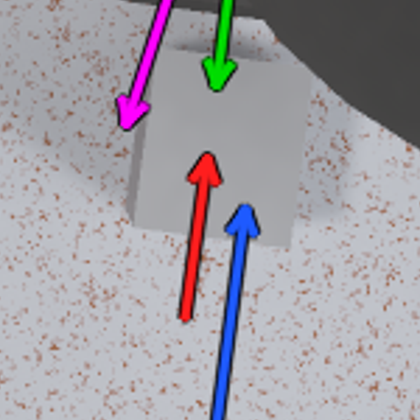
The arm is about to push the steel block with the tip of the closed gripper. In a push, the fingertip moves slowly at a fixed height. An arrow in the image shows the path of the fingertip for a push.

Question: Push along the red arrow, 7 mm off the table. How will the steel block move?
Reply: It slides along with almost no turn.
